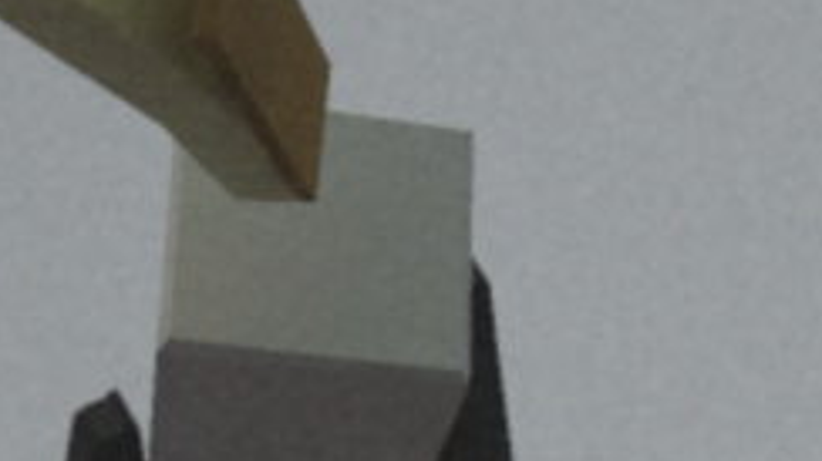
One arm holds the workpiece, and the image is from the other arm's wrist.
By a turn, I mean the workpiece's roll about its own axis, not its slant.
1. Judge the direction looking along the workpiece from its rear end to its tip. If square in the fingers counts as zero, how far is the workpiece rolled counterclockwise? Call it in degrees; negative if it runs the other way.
31

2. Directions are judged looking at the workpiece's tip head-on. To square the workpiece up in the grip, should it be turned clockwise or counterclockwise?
counterclockwise

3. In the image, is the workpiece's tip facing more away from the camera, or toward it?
toward

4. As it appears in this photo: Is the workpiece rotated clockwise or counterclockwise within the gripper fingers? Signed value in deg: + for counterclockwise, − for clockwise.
-31

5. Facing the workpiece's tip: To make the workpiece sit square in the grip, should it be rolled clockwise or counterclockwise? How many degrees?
counterclockwise, 31°
